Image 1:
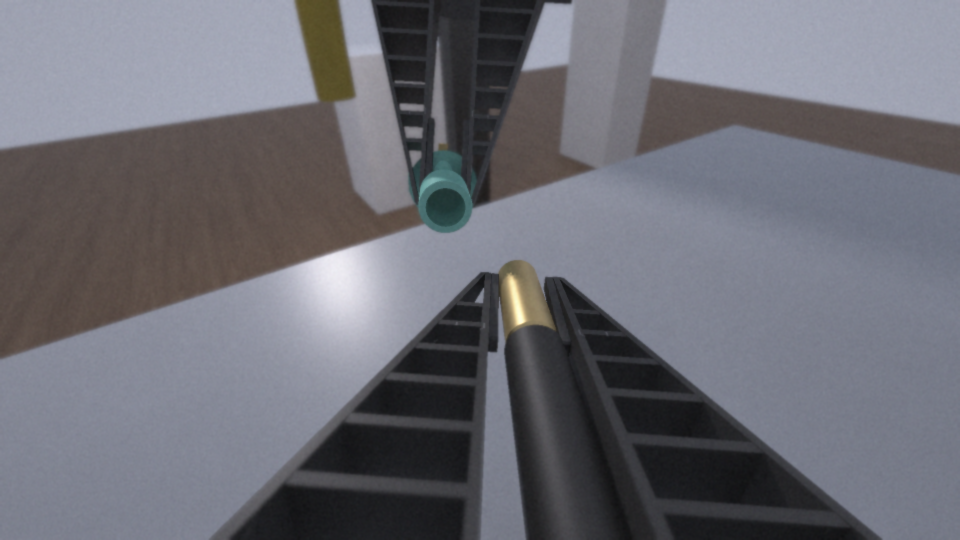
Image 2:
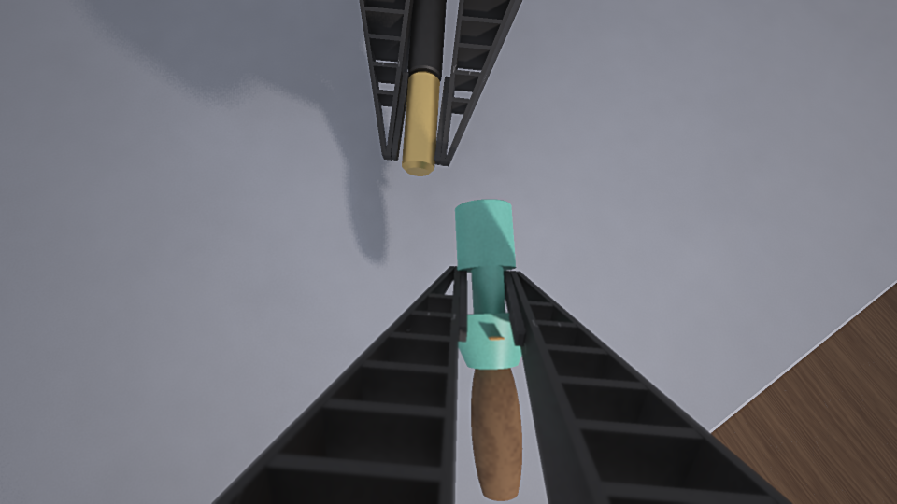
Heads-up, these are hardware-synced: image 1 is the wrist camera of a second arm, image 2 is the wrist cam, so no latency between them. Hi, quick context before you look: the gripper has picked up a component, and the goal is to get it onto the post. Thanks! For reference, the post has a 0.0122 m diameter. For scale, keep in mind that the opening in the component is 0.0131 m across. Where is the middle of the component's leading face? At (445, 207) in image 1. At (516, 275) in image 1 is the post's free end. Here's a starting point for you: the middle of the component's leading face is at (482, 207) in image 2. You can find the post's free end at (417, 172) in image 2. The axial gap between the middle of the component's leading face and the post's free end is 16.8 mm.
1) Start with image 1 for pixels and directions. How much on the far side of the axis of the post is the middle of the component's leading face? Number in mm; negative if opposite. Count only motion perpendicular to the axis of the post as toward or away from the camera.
-18
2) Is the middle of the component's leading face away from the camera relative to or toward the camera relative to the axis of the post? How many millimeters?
toward, 18 mm
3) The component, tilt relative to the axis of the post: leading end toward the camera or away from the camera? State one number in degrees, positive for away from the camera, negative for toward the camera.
1
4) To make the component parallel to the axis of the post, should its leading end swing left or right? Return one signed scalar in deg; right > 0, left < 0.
-6
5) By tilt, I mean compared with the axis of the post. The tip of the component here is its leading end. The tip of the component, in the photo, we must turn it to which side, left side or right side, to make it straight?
left
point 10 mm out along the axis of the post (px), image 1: (513, 262)
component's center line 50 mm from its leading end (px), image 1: (441, 177)
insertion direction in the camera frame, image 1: [0.02, 0.41, -0.91]
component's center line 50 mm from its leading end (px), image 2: (492, 370)
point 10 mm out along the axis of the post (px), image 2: (416, 198)
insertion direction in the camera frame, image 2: [0.05, -0.99, 0.16]
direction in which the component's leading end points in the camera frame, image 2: [-0.04, -0.99, 0.16]
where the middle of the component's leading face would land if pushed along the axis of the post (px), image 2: (484, 157)
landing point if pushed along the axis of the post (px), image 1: (441, 223)
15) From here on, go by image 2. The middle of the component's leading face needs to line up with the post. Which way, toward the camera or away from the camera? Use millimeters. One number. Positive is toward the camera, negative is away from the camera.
-16
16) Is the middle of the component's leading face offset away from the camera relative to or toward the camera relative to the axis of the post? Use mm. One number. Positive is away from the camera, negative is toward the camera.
-16
